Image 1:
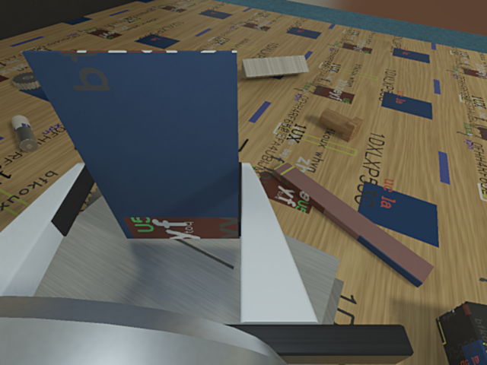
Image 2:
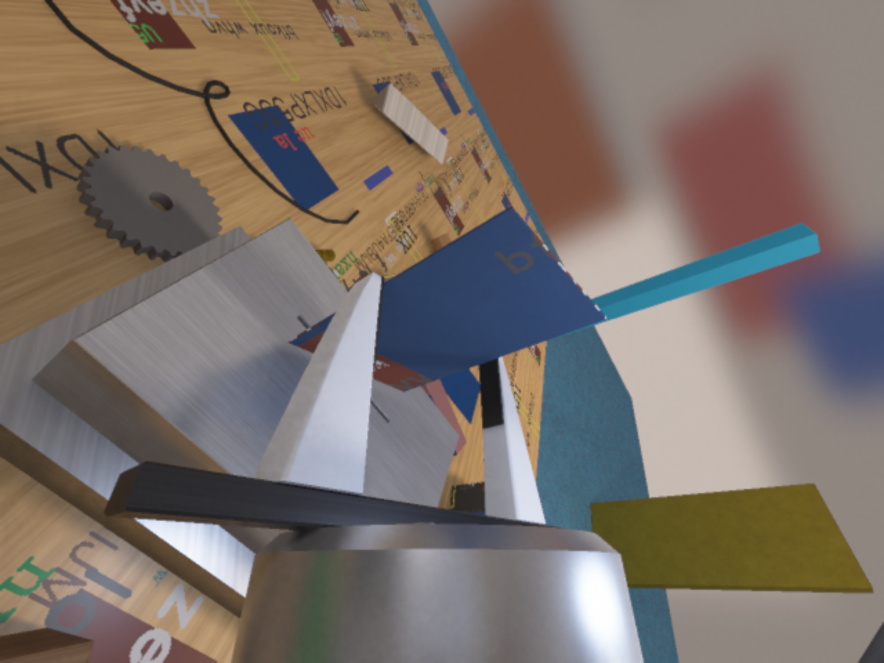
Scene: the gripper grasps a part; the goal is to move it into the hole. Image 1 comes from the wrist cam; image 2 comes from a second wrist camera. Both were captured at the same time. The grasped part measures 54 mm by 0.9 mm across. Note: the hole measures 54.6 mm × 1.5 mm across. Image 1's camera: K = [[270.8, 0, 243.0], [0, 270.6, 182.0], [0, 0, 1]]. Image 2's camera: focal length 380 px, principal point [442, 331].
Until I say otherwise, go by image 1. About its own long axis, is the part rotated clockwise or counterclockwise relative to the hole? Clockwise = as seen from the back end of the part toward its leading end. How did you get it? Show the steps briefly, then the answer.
Across its leading end, its midline runs from [130, 238] to [237, 238]
Matched to the hole, that would run from [142, 218] to [230, 260]
So it's rolled about 27° counterclockwise
So: counterclockwise

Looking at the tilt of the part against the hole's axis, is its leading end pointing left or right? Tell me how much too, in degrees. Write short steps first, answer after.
Leading end at [183, 238]
50 mm back along its center line: [160, 159]
If it were straight, that would be at [169, 159]
The difference has a component of 8.5 px left
At about 2.98 px/mm, that's 8.5 / 2.98 = 2.9 mm
Its back end leans asin(2.9 / 50) = 3° that way, so its leading end points right
So: right, 3 deg

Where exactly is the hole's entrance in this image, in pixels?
[184, 242]

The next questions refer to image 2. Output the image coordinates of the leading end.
[352, 369]

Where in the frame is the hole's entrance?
[346, 372]

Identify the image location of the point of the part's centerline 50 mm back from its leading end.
[456, 322]

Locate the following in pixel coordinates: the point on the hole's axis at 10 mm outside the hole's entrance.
[365, 365]

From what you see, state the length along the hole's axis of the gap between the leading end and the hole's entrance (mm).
3.4 mm

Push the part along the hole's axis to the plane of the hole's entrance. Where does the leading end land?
[346, 371]

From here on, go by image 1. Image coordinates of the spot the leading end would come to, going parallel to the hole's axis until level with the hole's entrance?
[184, 242]
